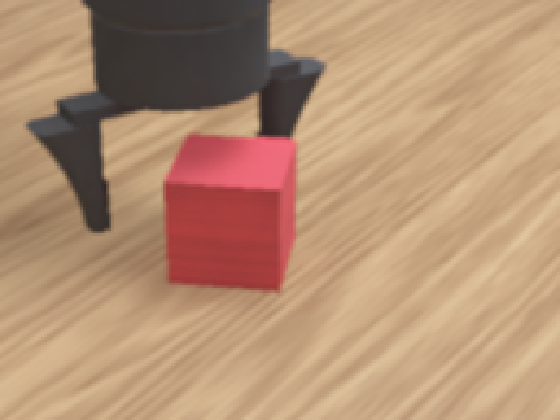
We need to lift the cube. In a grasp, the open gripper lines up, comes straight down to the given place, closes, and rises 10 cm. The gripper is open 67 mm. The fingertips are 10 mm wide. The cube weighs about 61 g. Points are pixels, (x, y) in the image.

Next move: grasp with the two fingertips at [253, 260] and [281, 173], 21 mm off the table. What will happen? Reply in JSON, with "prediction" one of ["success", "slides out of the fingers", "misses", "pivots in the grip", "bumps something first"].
{"prediction": "success"}
